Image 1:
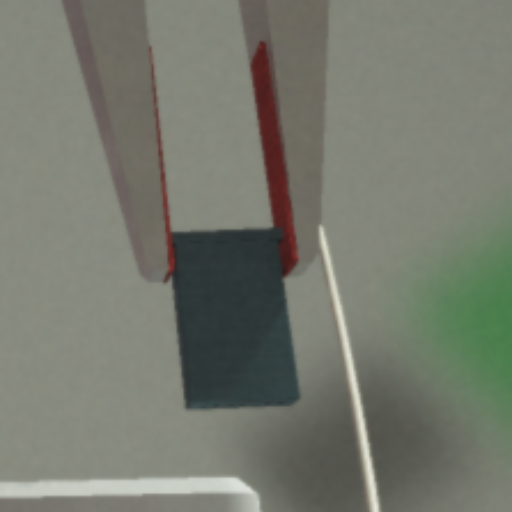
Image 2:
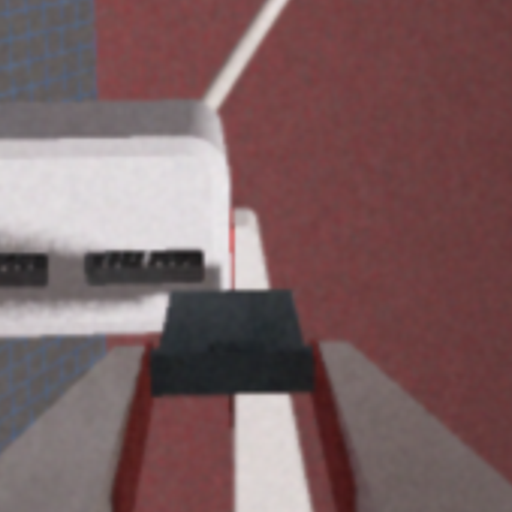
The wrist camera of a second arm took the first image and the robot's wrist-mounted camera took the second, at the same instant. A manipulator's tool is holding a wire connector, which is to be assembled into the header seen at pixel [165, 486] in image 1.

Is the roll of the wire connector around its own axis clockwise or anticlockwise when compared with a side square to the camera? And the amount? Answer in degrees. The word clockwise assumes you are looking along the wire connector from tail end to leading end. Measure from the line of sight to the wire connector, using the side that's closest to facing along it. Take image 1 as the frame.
Anticlockwise, 16°
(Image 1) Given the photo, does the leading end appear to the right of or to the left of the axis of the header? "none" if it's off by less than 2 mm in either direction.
Right
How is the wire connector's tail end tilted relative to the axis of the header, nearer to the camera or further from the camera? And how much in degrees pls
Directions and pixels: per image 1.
0°
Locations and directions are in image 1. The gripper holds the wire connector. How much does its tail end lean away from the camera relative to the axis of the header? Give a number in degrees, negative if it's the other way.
0
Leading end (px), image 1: x=242, y=405
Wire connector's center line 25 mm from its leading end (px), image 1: x=223, y=256
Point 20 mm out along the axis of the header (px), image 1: x=156, y=361
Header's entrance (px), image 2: x=145, y=267
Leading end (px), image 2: x=230, y=305
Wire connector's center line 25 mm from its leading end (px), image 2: x=231, y=363
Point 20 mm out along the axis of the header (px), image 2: x=137, y=304
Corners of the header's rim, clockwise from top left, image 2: x=84, y=251, x=204, y=248, x=205, y=282, x=85, y=285
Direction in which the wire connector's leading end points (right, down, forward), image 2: [-0.02, -0.10, 0.99]
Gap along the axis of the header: 11.9 mm
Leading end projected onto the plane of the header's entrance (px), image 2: x=228, y=282
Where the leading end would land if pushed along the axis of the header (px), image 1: x=250, y=481
